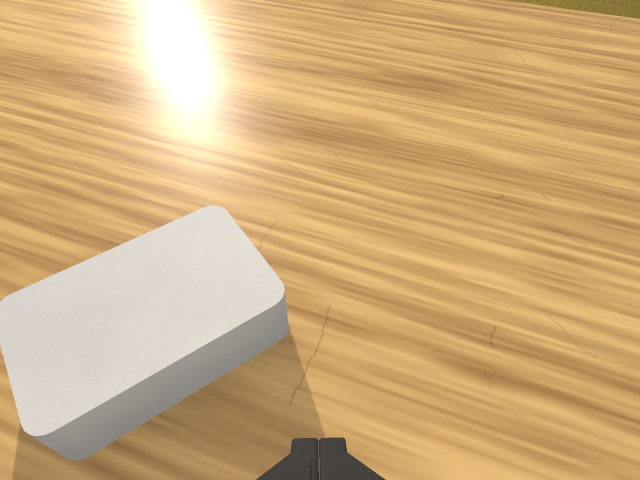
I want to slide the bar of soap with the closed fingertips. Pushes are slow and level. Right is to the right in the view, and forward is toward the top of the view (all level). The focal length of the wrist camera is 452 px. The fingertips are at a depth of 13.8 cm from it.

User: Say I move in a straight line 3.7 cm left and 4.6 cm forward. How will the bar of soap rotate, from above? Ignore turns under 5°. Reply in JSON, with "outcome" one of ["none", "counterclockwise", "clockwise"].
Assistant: {"outcome": "counterclockwise"}

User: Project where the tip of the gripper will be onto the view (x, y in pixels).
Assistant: [219, 318]

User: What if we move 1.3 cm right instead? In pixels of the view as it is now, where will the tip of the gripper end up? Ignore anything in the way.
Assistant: [360, 449]

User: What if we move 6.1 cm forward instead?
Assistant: [320, 283]

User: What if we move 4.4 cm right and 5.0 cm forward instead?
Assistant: [435, 306]

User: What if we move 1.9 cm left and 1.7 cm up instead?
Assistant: [250, 431]

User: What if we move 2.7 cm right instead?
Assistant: [406, 449]
